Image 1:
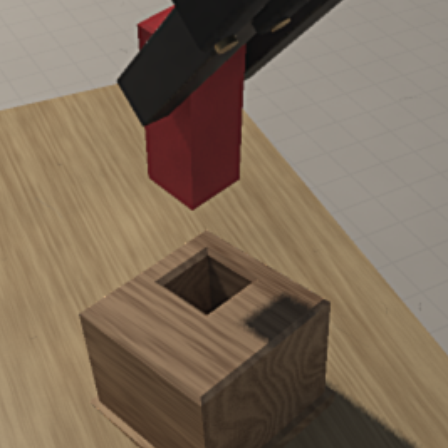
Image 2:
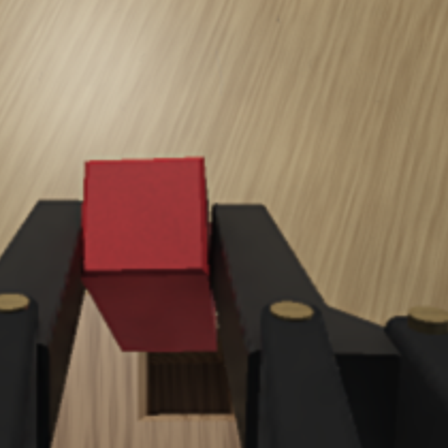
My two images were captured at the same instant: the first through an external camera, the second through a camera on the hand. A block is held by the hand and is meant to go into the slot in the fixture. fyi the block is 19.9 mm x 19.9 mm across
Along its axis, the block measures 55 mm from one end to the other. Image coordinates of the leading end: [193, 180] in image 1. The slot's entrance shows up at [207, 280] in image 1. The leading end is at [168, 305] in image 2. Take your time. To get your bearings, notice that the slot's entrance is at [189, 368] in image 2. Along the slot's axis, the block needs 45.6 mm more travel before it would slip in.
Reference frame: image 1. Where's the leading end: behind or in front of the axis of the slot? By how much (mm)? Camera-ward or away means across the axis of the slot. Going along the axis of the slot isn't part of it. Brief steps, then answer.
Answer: Image 1: leading end at [193, 180], slot at [207, 280]
Image 2: leading end at [168, 305], slot at [189, 368]
Let g be the gap along the axis, d the offset away from image 1's camera, and s the offset to the right in image 1
s ≈ -1.8 mm
In image 1 it looks 31.0 mm out along the axis: 0.75 g + 0.67 d = 31.0
In image 2 it looks -4.2 mm across the axis (right is positive): 0.64 d + 0.76 s = -4.2
Solving: g = 45.3 mm, d = -4.4 mm
So: In front, 4.4 mm
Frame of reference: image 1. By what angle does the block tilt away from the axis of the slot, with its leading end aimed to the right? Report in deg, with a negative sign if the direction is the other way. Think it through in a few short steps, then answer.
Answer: Leading end at [193, 180]
30 mm back along its center line: [192, 101]
If it were straight, that would be at [186, 93]
The difference has a component of 5.4 px to the right
At about 3.54 px/mm, that's 5.4 / 3.54 = 1.5 mm
Its tail end leans asin(1.5 / 30) = 3° that way, so its leading end points to the left
So: -3
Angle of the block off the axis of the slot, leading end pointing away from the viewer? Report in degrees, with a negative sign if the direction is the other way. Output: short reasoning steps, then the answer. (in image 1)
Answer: If it were straight, the block would be seen about 55° from end-on
It's seen about 47° from end-on
Its tail end leans 55 - 47 = 8° toward the viewer, so its leading end points away from the viewer
So: 8
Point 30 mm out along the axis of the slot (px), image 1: [202, 211]
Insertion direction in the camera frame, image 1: [0.06, 0.72, 0.69]
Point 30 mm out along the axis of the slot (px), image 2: [188, 323]
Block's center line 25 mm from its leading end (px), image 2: [158, 270]
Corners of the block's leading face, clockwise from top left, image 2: [127, 264], [210, 263], [212, 348], [126, 348]
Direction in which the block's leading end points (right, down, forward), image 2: [0.14, 0.46, 0.87]
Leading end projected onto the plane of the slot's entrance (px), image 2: [173, 376]
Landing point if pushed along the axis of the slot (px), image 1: [202, 288]
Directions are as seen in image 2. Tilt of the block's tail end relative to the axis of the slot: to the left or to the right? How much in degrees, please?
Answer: Left, 3 deg
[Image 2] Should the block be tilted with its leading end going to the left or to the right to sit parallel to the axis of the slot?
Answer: Left
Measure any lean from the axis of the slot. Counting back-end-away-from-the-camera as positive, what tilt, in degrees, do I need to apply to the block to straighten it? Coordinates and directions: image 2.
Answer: 8 degrees
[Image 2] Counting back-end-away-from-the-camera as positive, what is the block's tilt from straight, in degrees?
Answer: -8 degrees
